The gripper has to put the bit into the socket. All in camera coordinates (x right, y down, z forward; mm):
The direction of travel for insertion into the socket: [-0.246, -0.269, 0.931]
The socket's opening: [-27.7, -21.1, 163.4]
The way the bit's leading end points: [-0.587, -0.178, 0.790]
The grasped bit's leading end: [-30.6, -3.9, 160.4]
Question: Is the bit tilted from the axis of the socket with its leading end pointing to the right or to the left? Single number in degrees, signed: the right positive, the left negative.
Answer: -22
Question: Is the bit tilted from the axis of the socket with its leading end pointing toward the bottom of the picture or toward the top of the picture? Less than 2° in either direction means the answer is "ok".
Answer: down
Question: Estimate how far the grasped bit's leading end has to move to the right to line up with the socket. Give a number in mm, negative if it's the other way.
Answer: 4.7
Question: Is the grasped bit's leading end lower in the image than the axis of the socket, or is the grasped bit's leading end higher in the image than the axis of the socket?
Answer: lower
